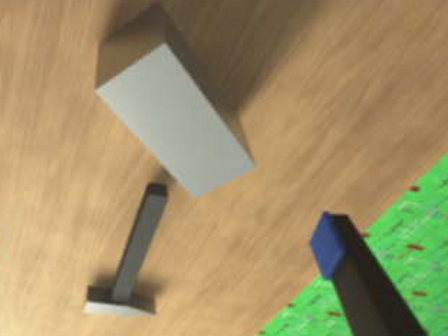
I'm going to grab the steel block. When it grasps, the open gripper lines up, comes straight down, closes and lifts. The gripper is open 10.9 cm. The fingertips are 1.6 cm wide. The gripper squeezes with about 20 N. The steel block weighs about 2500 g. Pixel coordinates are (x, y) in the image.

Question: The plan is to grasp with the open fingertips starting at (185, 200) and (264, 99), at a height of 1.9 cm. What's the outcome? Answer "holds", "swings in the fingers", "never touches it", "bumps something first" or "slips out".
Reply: slips out
